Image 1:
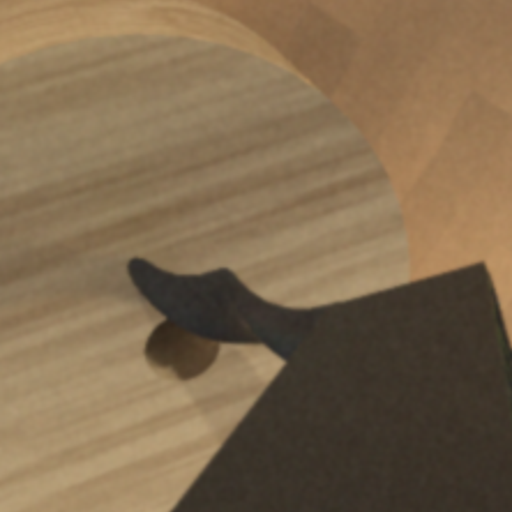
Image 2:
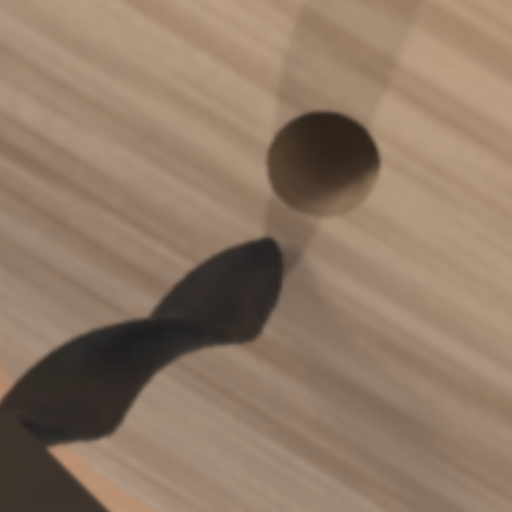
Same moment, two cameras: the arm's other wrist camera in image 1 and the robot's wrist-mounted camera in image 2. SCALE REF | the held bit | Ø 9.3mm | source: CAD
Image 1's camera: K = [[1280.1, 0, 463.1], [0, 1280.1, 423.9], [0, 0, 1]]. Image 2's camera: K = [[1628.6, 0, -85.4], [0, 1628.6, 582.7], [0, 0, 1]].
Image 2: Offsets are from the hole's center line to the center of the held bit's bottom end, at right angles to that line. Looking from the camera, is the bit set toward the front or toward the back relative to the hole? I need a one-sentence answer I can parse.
It is set toward the back.

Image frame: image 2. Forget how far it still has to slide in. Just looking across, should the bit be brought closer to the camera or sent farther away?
closer

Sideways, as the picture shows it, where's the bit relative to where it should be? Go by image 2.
Too far left

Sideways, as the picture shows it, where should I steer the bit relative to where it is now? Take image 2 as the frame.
Further right

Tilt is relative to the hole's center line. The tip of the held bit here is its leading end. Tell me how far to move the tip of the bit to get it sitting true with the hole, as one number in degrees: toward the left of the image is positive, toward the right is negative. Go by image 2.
22°

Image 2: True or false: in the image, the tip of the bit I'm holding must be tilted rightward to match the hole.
False

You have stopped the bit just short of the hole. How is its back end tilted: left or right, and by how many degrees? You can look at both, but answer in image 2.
Left, 22°
